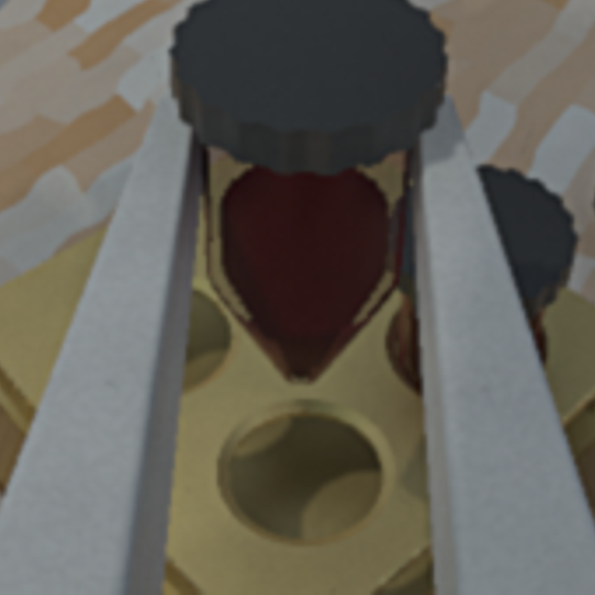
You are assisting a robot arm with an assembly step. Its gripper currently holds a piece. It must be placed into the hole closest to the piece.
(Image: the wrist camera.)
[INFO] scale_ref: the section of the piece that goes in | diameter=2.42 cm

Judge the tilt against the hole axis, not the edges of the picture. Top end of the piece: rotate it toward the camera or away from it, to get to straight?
Toward
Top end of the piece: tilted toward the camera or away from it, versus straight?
Away
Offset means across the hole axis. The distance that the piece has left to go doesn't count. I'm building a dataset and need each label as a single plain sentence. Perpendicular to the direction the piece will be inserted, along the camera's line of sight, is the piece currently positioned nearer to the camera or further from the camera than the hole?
It is positioned nearer to the camera.
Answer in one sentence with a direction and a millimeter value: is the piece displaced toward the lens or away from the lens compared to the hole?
It is displaced 3 mm toward the lens.
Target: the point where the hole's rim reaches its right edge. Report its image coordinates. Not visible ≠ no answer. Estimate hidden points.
(383, 467)
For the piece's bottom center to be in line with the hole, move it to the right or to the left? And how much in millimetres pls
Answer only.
0 mm
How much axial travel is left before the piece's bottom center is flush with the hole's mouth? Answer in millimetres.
36 mm
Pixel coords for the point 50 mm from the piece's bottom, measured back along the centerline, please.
(307, 86)
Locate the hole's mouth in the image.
(305, 470)
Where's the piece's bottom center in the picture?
(301, 368)
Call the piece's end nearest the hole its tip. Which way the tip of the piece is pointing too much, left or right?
It points too much to the left.
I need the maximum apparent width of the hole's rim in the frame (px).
156 px
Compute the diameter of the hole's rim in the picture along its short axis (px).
128 px
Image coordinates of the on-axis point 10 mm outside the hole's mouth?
(304, 440)
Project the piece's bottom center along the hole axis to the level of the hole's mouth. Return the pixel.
(305, 486)
